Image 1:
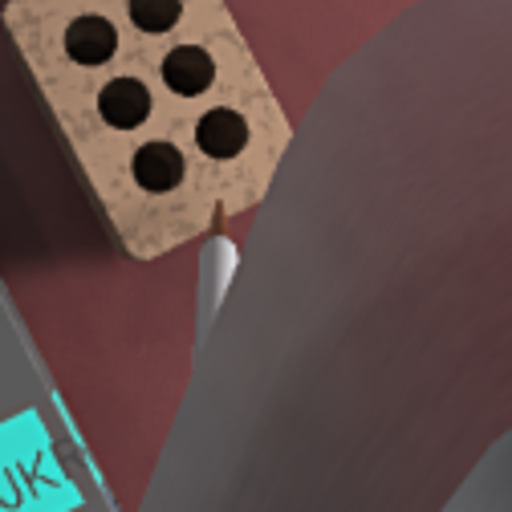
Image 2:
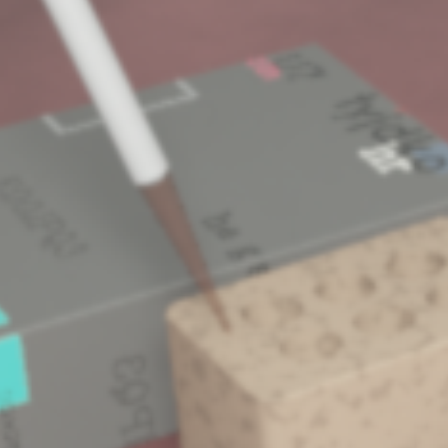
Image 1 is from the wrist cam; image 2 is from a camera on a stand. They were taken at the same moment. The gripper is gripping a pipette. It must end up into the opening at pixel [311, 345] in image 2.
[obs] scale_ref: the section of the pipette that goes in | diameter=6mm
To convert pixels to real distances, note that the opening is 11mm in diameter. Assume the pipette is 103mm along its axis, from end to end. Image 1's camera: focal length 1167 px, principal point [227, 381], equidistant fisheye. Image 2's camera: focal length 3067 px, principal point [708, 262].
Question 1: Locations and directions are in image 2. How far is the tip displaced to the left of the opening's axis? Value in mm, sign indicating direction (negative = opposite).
+13.7
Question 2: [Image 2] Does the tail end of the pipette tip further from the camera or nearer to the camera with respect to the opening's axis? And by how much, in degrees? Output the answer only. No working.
9° further
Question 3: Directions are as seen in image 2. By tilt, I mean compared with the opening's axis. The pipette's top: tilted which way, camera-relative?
Away from the camera.
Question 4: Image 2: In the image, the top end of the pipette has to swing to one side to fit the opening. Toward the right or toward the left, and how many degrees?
Toward the right, 19°
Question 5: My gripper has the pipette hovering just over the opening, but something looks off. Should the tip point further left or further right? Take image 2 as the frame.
Further left.
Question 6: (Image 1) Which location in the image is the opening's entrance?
[222, 133]
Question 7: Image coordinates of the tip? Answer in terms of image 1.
[219, 200]
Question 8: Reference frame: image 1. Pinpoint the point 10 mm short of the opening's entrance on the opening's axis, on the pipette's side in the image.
[229, 128]
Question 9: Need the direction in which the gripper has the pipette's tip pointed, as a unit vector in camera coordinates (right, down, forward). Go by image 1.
[0.00, -0.44, 0.90]
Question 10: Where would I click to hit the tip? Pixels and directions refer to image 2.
[229, 333]
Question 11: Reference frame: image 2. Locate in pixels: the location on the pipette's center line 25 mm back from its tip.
[167, 206]
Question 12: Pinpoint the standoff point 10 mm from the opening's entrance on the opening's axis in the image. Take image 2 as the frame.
[306, 294]
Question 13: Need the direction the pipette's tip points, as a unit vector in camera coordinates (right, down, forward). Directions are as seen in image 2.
[0.37, 0.86, 0.36]
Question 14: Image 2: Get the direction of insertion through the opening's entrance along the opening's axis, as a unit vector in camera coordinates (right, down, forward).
[0.02, 0.88, 0.48]
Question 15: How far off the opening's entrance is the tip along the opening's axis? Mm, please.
3.0 mm
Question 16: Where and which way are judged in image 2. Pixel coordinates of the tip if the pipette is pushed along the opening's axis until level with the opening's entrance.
[230, 348]
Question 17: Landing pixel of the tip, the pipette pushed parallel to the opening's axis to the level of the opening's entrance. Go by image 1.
[217, 201]
